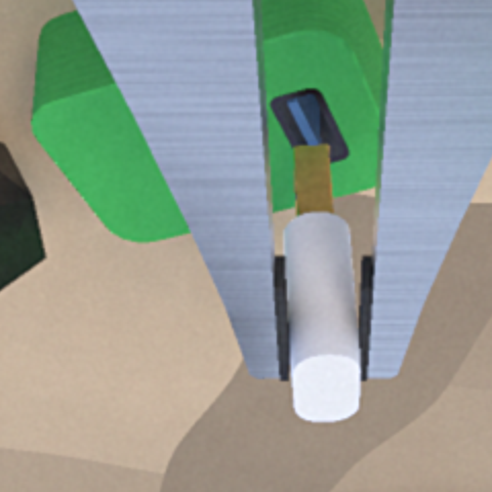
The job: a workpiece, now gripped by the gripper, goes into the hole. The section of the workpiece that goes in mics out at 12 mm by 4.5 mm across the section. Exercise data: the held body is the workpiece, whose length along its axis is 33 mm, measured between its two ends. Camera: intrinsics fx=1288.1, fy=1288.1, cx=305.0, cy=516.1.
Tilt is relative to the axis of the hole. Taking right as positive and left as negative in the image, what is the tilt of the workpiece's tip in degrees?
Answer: -1.9°

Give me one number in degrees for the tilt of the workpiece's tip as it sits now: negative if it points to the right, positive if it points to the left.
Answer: +1.9°

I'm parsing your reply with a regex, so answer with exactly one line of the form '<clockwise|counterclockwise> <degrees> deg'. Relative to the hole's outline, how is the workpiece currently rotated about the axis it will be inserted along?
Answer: clockwise 18.6 deg

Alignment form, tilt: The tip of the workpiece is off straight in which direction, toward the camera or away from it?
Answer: The tip is off straight by 2.0° away from the camera.

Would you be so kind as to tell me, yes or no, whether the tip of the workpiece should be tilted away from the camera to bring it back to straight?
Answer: No

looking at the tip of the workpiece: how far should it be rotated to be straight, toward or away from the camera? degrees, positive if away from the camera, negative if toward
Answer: -2.0°
